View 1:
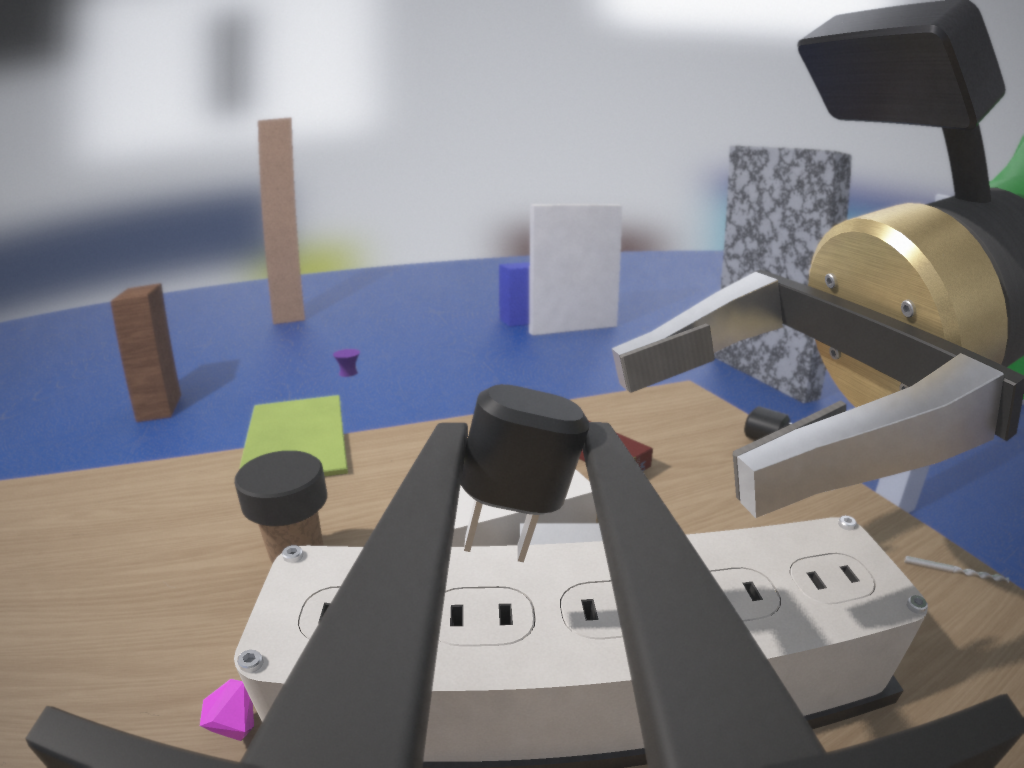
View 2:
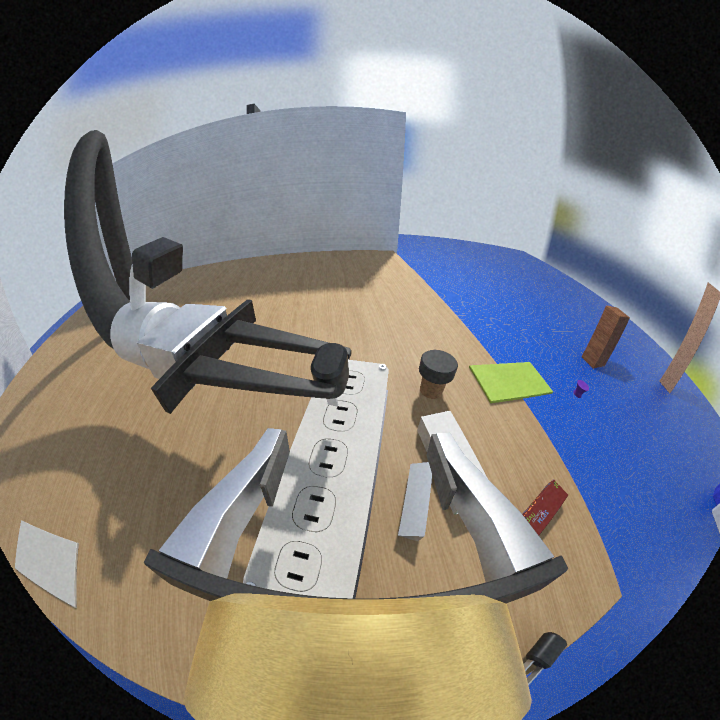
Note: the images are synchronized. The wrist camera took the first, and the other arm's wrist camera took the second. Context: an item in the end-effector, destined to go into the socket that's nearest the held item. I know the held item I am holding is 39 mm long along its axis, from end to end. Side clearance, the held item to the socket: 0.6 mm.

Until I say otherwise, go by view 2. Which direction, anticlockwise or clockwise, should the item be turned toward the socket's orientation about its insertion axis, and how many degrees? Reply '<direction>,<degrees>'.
anticlockwise,3.2
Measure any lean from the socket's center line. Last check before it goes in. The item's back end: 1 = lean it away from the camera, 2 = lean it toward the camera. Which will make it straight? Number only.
1
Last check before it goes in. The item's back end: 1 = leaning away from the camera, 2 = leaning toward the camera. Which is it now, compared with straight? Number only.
2
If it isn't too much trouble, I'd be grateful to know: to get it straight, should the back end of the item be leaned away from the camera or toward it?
Away
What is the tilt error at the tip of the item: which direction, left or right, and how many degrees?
Right, 3.8°
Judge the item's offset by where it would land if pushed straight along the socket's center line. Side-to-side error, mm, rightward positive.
-2 mm
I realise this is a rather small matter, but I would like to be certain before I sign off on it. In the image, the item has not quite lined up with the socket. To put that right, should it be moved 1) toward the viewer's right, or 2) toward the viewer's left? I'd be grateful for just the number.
1
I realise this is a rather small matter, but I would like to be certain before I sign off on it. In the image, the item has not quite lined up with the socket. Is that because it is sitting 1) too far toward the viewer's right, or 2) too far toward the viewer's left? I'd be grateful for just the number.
2
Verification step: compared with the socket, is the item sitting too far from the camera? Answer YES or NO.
NO
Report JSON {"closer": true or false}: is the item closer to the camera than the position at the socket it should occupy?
{"closer": true}
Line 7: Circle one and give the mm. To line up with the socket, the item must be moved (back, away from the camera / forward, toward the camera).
Back, away from the camera, 3 mm
